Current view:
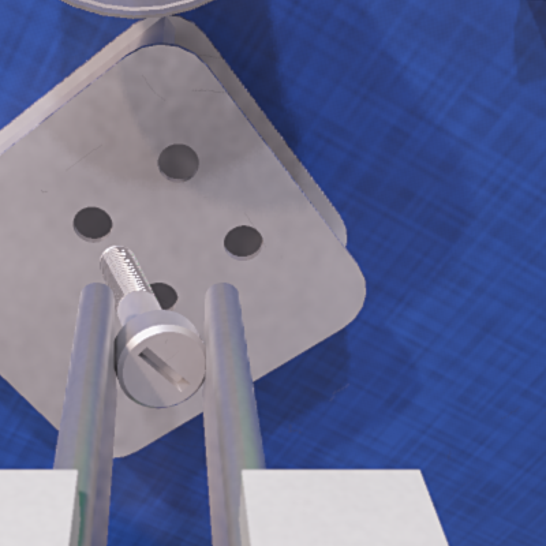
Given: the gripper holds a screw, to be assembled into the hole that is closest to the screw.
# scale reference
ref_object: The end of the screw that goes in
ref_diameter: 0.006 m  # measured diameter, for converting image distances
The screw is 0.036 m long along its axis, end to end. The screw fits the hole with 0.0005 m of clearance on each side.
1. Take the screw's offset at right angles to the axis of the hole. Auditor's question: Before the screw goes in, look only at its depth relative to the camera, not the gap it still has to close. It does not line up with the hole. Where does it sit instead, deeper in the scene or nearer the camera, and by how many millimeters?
Nearer the camera, 3.4 mm
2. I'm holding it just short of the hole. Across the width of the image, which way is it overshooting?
To the right.
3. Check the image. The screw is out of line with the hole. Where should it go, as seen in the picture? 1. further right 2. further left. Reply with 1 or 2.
2
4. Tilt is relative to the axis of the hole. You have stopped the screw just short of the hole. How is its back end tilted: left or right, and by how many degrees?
Right, 11.7°
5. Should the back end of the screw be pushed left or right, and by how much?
Left, 11.7°
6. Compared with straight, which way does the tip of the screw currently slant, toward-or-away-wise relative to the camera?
Away from the camera
